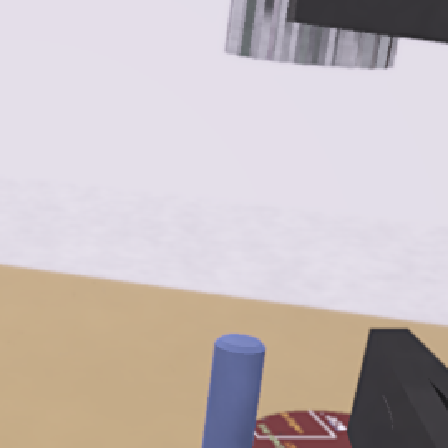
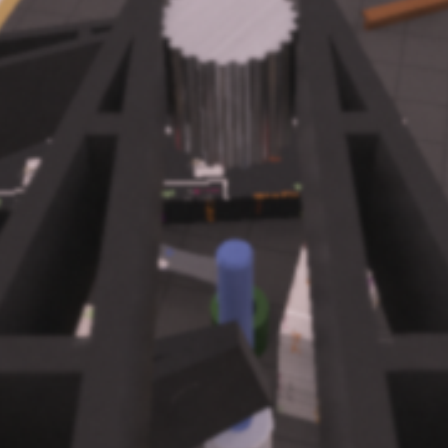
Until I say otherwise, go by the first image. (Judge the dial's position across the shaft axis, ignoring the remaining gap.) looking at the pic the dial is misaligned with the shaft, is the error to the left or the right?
to the right
